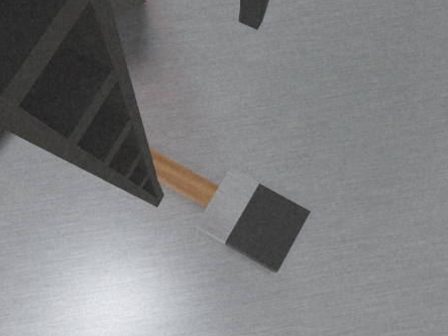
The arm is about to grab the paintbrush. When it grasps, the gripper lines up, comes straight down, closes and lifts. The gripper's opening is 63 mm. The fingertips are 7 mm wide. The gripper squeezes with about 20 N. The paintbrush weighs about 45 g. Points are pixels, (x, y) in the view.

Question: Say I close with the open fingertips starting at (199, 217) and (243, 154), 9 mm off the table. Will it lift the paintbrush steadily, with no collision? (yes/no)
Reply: no
